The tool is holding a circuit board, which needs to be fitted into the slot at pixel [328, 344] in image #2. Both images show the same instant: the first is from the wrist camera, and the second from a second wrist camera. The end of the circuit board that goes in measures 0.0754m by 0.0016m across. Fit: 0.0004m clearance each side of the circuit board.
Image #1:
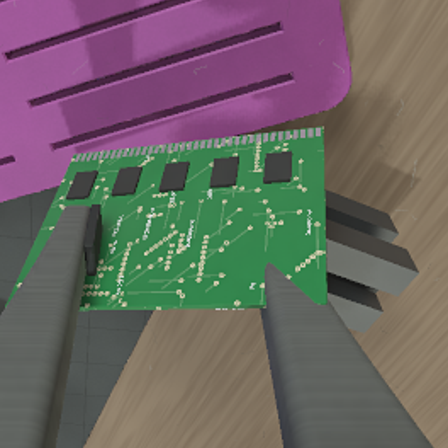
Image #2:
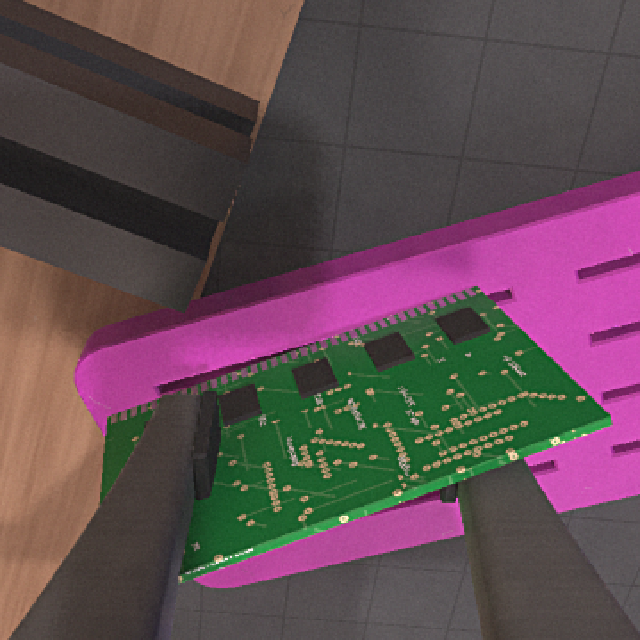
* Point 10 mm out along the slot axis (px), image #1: (167, 130)
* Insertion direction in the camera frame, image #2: [0.00, -0.54, 0.84]
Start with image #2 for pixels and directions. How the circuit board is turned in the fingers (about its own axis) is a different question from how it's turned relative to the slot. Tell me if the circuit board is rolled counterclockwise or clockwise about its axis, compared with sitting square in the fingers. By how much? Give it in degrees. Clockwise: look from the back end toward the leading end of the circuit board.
17° counterclockwise
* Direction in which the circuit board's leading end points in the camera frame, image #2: [-0.18, -0.37, 0.91]
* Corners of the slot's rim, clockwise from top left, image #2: (160, 386), (505, 291), (508, 300), (164, 394)
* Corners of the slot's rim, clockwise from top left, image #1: (53, 144), (288, 74), (290, 81), (56, 150)
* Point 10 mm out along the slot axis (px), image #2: (329, 373)
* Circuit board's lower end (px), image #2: (295, 353)
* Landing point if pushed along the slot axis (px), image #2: (296, 326)
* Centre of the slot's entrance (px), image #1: (167, 113)
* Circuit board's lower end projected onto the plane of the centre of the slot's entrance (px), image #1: (189, 126)
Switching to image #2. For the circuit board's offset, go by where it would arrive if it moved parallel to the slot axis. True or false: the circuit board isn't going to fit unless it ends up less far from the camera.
False
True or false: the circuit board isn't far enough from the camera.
True
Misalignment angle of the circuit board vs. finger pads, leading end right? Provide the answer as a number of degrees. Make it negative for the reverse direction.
-10
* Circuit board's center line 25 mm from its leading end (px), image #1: (175, 205)
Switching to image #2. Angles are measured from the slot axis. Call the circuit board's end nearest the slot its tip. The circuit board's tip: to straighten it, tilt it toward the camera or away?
Toward, by 11°.
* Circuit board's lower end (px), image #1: (190, 143)
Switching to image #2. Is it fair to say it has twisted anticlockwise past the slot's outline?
No
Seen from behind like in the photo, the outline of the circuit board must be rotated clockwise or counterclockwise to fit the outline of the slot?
counterclockwise
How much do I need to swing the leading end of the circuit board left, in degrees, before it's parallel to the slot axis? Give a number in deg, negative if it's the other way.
-10
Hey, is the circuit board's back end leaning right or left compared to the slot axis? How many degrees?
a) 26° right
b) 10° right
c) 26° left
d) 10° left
b
